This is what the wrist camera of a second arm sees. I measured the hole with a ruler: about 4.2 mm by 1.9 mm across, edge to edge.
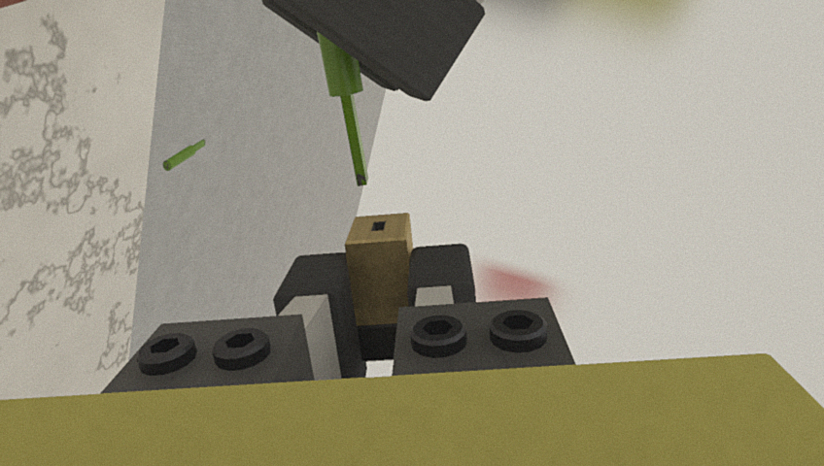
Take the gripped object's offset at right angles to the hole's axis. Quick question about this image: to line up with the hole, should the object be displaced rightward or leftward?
It should be displaced rightward.
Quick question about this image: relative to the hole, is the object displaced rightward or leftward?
It's displaced leftward.
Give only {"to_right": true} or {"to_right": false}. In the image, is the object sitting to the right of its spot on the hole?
{"to_right": false}
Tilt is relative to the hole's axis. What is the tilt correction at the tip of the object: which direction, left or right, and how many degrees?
Left, 3°
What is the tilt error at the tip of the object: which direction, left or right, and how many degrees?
Right, 3°
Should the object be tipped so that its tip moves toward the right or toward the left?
Its tip should move toward the left.
